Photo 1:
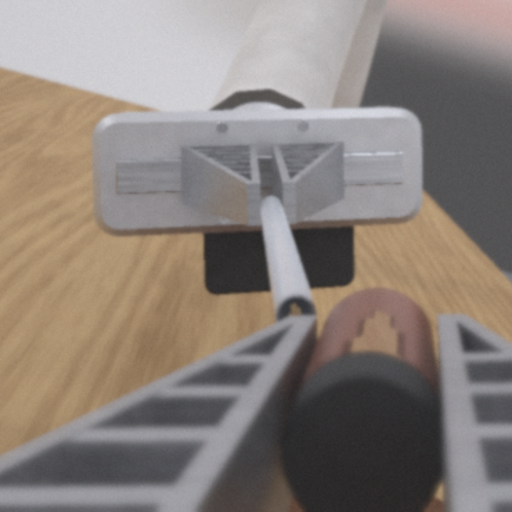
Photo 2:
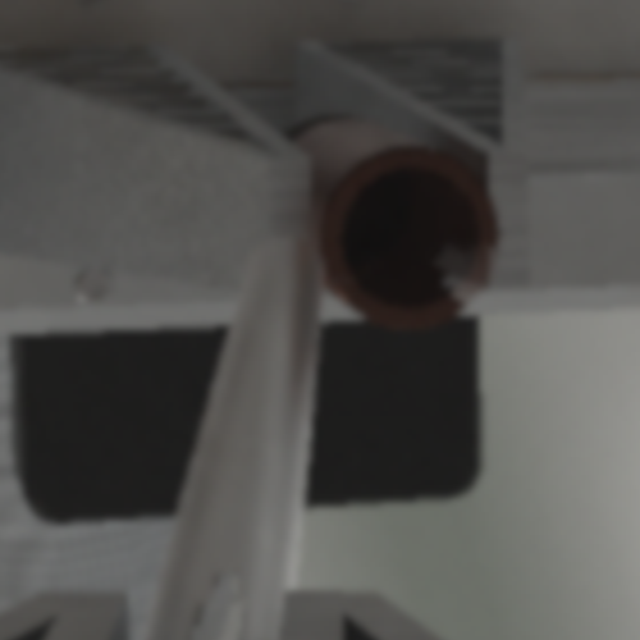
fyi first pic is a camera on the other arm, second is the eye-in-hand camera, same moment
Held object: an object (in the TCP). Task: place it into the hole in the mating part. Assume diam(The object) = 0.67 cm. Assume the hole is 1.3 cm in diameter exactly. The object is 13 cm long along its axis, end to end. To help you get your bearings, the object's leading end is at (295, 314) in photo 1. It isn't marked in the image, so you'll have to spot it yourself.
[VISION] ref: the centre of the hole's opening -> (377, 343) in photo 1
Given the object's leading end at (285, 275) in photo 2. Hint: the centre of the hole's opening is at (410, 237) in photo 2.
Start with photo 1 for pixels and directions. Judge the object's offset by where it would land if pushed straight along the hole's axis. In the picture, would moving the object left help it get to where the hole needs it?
No
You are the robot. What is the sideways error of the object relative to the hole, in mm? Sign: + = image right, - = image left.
-13.4 mm
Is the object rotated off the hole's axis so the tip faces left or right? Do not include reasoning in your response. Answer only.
Right
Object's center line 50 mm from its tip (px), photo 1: (282, 255)
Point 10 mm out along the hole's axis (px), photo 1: (379, 325)
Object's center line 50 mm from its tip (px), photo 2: (265, 383)
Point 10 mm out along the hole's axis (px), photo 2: (434, 251)
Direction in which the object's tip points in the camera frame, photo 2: [0.02, 0.00, 1.00]
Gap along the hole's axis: 11.9 mm
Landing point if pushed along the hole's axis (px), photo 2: (264, 258)
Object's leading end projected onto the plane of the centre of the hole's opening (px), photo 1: (285, 335)
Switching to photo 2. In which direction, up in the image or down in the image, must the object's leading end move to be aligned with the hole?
Up
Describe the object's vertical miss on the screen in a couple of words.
Too far down
